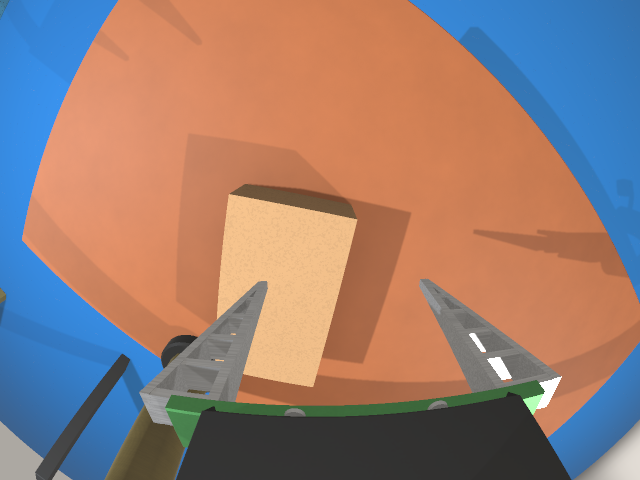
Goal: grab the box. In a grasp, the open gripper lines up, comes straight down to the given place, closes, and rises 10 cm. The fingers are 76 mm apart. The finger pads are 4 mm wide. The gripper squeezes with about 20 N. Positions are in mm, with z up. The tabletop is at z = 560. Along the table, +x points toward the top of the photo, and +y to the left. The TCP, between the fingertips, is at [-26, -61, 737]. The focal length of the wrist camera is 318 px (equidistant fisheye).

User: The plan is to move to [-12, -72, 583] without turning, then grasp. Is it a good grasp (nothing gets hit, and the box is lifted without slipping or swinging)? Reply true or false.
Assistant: false
